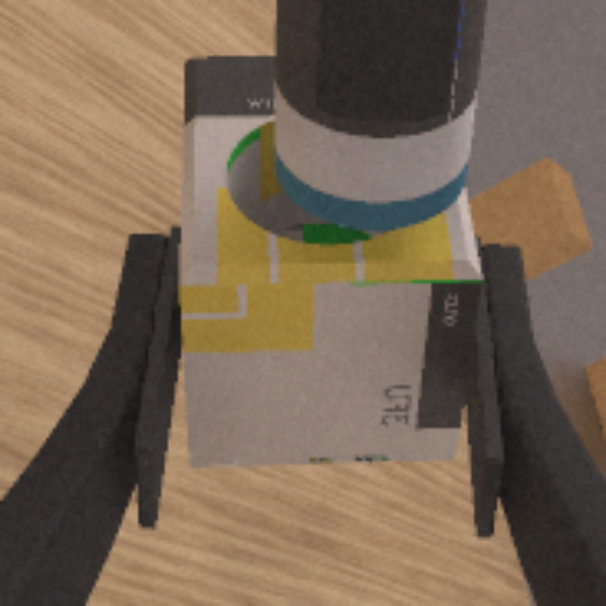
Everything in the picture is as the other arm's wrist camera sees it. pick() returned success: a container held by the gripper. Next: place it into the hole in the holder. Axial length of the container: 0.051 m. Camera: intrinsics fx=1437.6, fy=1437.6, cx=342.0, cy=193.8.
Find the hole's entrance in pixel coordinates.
(325, 174)
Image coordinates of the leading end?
(369, 181)
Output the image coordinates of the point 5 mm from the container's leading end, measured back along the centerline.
(372, 145)
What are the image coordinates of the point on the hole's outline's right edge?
(425, 180)
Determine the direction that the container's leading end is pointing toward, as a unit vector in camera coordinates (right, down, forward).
[-0.04, 0.77, 0.64]
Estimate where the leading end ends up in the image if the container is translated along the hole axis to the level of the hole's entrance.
(368, 204)
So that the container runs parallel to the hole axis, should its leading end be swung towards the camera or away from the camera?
Away
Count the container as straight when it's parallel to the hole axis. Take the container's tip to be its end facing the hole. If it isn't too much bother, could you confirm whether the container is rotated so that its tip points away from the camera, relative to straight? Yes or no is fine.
No
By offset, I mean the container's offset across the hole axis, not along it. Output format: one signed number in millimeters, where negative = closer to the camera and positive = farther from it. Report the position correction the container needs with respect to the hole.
4.6
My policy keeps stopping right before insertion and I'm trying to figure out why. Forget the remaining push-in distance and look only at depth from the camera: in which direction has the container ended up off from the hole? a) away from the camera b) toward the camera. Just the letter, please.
b
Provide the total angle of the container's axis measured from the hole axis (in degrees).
3°
